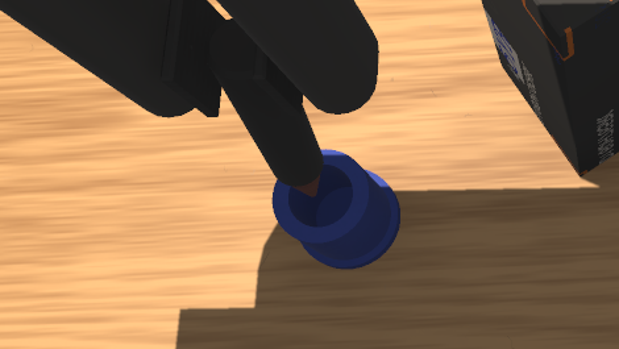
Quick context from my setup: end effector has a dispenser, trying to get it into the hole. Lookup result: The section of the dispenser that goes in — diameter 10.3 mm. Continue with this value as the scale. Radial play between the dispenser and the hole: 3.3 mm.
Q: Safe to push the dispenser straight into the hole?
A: Not yet. Tilt the dispenser's tail end 9.9 degrees to the left, pivoting on its tip. Then slide it straight in.
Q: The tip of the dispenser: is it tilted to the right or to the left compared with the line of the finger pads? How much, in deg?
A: 10.0 degrees left
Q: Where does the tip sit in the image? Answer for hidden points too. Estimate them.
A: (312, 192)
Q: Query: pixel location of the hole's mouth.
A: (320, 195)
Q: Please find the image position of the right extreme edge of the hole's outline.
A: (352, 195)
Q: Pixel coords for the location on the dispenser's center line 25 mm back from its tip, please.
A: (296, 161)
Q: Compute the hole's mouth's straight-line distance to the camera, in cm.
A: 24.9 cm
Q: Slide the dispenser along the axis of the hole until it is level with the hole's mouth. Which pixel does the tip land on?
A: (326, 203)
